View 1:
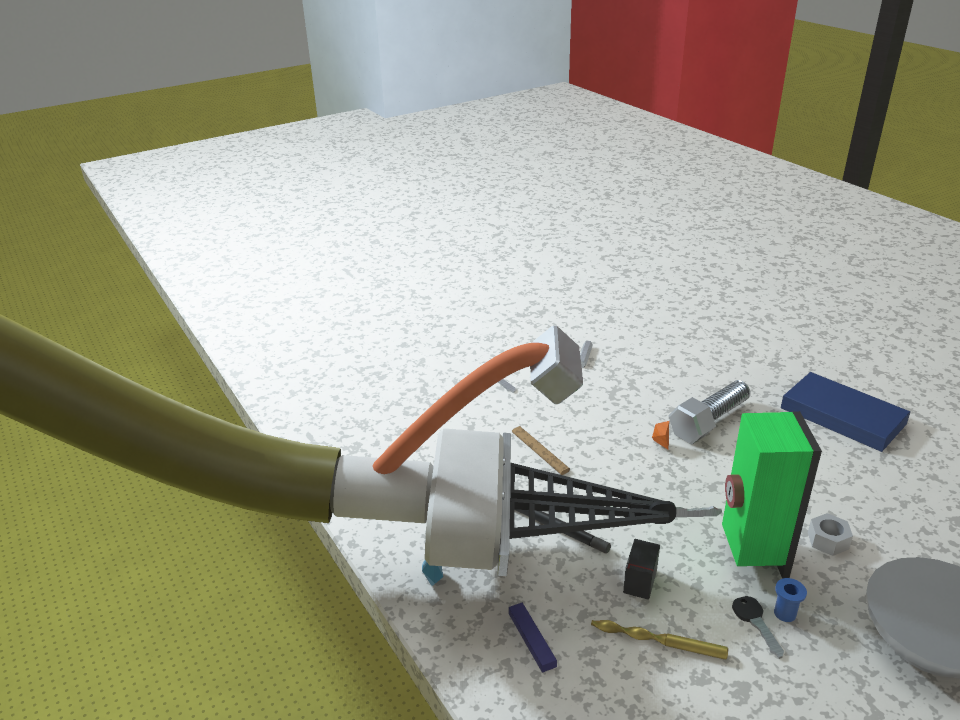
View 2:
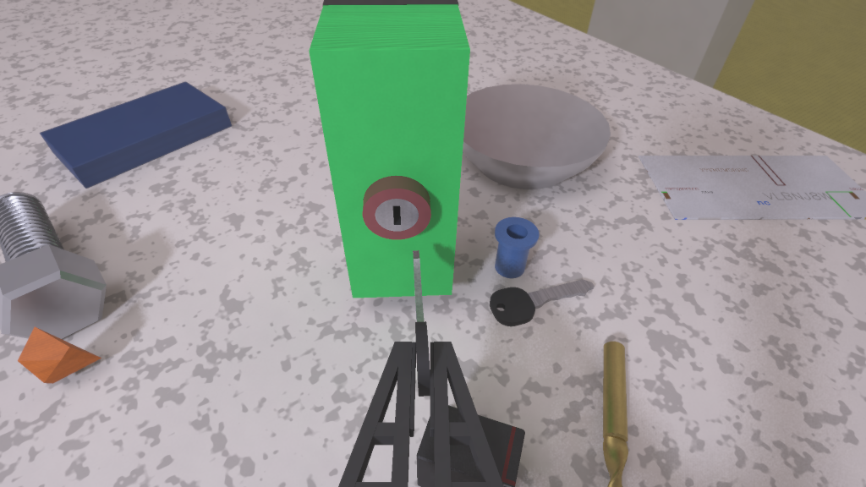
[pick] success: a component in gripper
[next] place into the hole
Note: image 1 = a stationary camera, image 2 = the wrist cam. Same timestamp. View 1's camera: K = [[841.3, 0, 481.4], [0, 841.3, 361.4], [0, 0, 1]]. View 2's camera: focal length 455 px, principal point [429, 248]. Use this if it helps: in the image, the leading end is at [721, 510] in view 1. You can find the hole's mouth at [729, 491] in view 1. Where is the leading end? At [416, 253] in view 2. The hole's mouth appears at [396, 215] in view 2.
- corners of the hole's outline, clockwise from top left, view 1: [730, 485], [731, 487], [729, 497], [728, 494]
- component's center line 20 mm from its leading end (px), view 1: [691, 511]
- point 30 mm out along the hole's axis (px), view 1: [685, 492]
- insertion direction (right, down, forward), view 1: [1.00, -0.03, 0.00]
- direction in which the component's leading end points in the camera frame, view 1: [1.00, -0.03, 0.01]
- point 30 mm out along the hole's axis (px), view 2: [397, 288]
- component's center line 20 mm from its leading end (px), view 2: [418, 300]
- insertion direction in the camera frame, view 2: [-0.05, -0.72, 0.70]
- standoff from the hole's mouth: 5.5 mm
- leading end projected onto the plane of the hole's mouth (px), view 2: [415, 241]
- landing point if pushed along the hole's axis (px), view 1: [729, 510]
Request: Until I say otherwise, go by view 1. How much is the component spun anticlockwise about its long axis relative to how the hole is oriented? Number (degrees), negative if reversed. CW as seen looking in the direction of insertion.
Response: +1
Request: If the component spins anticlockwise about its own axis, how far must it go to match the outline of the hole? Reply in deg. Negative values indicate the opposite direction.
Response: -1
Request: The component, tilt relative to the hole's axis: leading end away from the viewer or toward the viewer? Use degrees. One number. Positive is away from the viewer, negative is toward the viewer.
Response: +1
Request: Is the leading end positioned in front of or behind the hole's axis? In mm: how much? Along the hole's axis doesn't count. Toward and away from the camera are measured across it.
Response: behind, 3.9 mm
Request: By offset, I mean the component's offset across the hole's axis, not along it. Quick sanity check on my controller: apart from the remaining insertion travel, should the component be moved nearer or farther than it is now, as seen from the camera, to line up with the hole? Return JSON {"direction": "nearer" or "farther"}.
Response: {"direction": "nearer"}
